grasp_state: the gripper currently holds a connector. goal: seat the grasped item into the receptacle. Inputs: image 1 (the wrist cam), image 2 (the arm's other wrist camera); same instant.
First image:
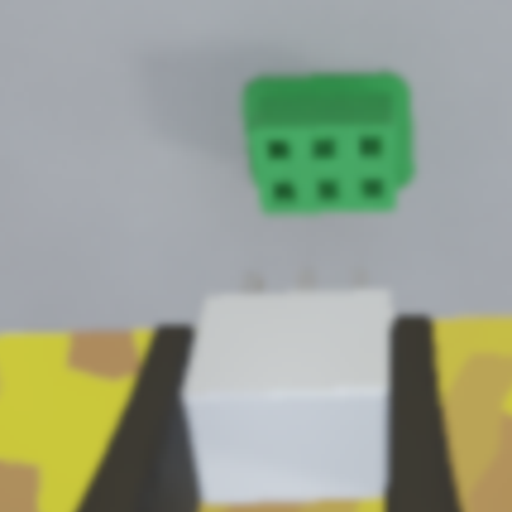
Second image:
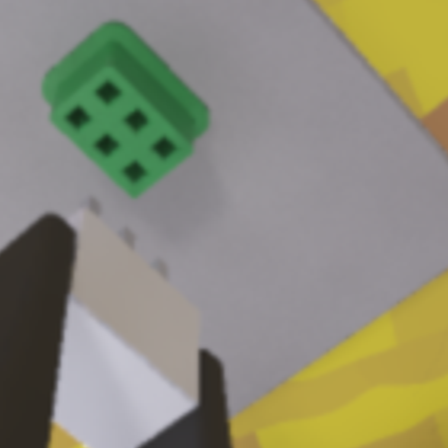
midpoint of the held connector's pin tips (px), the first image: [310, 299]
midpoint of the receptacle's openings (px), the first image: [325, 170]
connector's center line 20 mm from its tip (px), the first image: [294, 426]
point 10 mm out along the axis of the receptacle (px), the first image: [320, 213]
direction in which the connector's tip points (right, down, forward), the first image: [-0.04, -0.59, 0.80]
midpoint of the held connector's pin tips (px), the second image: [107, 249]
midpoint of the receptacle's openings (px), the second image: [121, 133]
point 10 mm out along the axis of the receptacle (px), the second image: [116, 172]
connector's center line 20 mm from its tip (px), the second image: [93, 364]
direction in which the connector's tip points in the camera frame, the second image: [-0.04, -0.59, 0.80]
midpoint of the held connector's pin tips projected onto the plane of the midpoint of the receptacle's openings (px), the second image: [122, 134]
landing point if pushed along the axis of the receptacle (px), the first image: [325, 170]
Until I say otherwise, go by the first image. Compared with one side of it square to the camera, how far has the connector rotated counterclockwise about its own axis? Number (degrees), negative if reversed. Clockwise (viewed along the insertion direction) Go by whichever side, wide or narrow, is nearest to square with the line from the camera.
11
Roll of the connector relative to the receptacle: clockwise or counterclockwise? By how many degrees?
0°
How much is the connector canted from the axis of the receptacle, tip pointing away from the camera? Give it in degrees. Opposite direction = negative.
0
